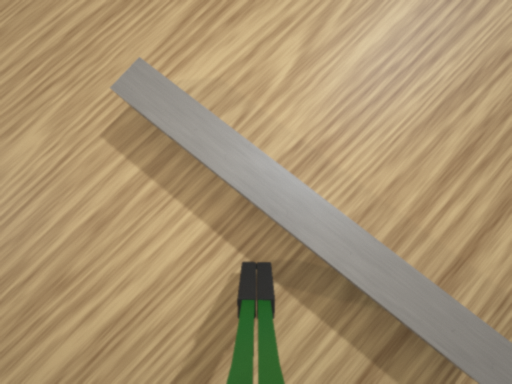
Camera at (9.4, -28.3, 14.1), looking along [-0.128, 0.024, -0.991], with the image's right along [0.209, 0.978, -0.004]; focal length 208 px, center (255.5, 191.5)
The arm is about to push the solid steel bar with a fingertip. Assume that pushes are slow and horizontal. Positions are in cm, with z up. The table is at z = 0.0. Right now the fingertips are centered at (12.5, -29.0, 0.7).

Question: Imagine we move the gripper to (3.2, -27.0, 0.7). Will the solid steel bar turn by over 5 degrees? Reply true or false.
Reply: true
